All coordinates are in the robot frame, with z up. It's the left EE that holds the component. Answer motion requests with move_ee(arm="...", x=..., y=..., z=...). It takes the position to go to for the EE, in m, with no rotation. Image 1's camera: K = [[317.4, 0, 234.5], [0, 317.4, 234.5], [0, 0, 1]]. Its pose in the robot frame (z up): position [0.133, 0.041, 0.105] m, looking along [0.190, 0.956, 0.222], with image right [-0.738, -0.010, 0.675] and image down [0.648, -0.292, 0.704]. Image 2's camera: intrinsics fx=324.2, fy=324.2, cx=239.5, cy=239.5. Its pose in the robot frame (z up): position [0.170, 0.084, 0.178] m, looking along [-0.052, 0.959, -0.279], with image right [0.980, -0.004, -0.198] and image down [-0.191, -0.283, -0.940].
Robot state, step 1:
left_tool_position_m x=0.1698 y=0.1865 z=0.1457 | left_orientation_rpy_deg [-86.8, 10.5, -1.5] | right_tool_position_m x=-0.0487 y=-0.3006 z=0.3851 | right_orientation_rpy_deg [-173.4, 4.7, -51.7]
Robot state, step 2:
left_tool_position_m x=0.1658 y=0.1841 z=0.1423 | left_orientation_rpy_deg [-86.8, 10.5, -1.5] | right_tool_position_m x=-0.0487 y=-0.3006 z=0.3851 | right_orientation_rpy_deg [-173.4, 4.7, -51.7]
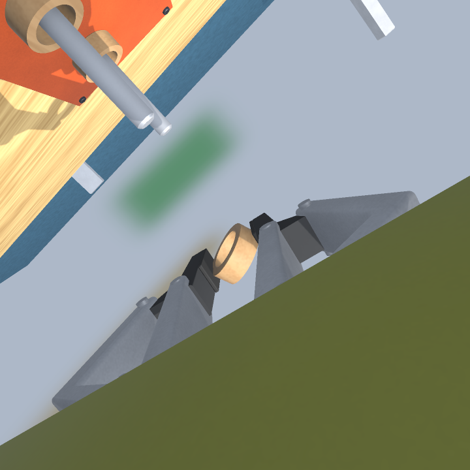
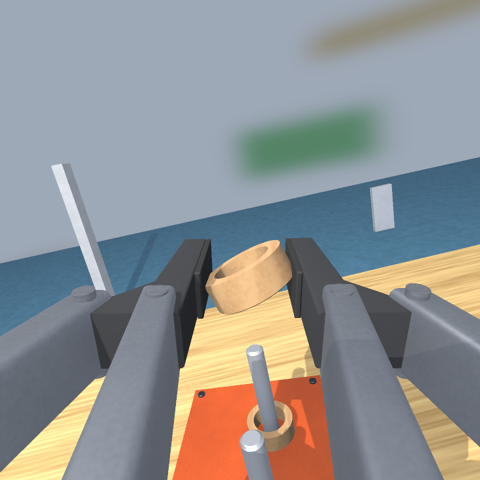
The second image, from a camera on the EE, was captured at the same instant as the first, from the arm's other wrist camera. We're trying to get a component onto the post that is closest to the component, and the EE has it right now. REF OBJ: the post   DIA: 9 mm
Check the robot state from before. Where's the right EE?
x=-0.0487 y=-0.3006 z=0.3851
